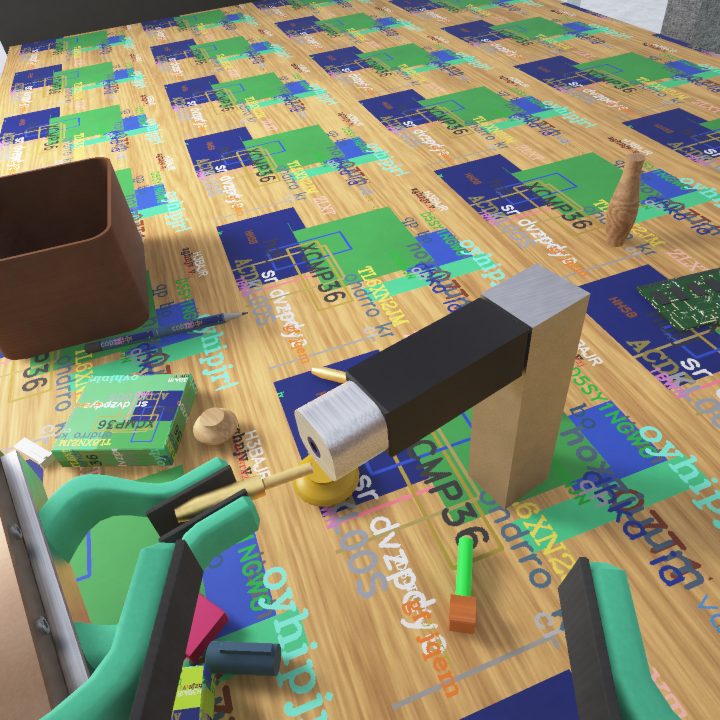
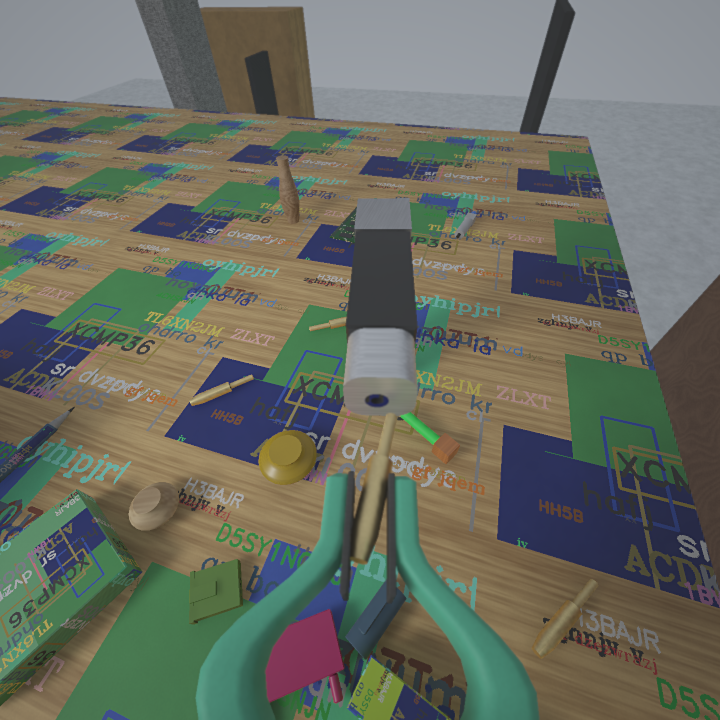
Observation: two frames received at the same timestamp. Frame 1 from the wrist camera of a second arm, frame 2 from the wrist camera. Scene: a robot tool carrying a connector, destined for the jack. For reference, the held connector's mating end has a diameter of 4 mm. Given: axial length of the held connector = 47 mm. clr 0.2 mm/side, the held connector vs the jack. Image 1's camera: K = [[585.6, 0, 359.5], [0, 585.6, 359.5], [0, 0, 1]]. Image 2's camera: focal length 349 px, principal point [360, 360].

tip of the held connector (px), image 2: [392, 415]
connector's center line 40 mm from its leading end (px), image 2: [364, 533]
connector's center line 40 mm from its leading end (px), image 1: [197, 507]

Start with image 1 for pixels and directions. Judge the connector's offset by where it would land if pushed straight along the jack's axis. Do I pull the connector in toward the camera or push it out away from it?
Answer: Push it out away from the camera, 1.2 mm.
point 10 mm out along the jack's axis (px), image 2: [376, 425]
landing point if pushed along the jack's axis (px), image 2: [391, 404]
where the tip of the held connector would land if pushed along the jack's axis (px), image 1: [323, 460]

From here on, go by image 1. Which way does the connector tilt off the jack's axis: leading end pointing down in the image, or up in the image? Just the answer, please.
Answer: down
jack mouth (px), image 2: [376, 400]
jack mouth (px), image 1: [314, 447]
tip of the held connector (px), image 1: [312, 467]
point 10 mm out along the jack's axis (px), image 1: [289, 461]
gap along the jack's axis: 0.43 cm
